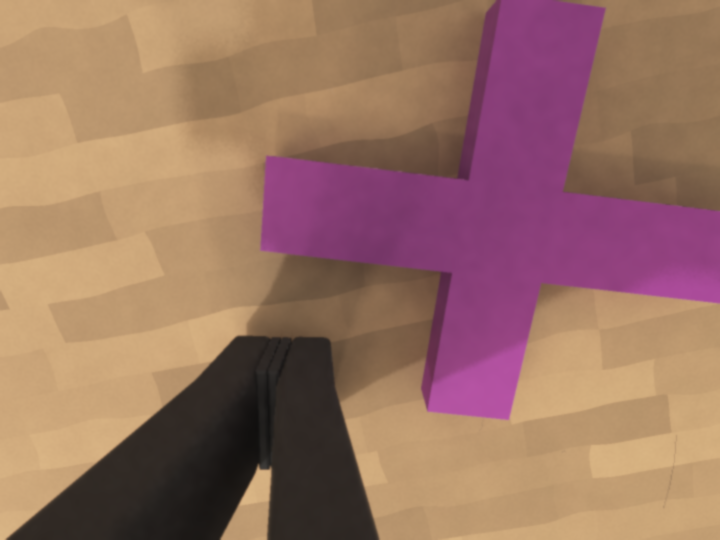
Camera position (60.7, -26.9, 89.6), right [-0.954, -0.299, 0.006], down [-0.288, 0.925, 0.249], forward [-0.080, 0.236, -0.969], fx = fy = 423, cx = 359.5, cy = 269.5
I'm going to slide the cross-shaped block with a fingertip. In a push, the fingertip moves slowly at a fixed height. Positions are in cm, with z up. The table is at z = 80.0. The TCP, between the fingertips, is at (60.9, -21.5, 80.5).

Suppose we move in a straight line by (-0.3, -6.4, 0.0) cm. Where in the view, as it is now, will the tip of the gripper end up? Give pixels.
(377, 111)

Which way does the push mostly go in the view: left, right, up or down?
up

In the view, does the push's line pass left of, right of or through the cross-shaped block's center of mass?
Left of it

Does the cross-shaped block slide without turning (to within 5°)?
No
